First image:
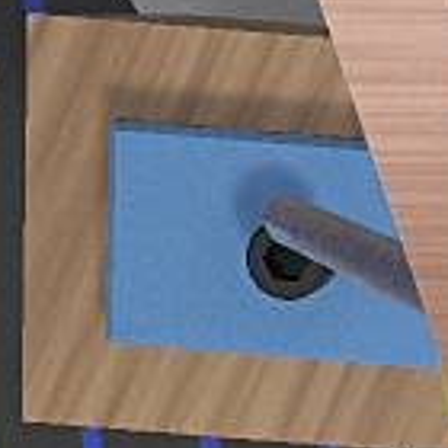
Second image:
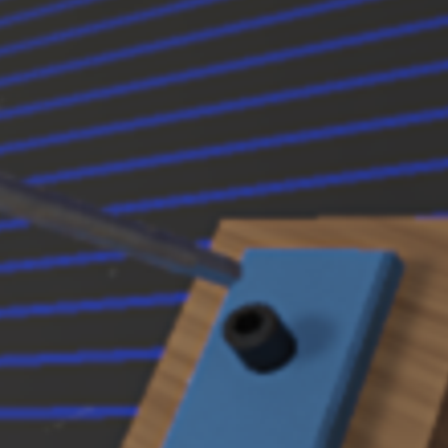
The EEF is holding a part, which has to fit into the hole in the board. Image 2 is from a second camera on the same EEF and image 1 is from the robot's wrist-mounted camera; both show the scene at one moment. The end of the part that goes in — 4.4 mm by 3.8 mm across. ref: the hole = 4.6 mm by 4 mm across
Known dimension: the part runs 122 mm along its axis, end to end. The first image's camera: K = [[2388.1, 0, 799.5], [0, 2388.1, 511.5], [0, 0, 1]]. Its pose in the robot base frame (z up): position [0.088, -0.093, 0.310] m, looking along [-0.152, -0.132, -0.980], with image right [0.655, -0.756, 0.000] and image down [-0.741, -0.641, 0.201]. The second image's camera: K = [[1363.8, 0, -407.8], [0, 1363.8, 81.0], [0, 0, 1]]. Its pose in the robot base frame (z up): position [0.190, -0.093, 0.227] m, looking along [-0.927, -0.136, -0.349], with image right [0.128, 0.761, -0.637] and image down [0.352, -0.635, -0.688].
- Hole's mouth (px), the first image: (286, 259)
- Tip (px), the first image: (283, 217)
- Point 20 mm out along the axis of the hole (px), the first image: (238, 282)
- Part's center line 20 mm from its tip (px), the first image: (350, 248)
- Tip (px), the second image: (229, 272)
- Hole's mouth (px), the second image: (248, 323)
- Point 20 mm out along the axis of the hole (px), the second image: (177, 228)
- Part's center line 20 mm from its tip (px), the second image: (133, 238)
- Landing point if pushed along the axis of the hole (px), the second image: (280, 340)
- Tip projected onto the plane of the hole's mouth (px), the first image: (315, 205)
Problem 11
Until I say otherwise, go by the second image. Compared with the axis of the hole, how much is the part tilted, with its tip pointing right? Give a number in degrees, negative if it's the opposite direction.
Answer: 20
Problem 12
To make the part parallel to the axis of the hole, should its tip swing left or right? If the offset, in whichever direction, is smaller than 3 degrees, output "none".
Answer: Left
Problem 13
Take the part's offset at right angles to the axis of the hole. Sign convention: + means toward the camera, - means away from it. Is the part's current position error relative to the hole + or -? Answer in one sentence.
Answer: The error is +.
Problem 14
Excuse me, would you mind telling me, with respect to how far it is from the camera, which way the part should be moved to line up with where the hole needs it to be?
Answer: Farther from the camera
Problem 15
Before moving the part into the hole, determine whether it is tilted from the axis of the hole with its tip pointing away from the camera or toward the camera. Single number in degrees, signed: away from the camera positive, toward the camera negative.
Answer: 19
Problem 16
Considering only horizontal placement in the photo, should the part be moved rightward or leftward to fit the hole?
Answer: It should be moved leftward.
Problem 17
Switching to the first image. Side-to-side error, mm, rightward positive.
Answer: 3.0 mm
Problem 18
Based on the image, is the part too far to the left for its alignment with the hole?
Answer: No
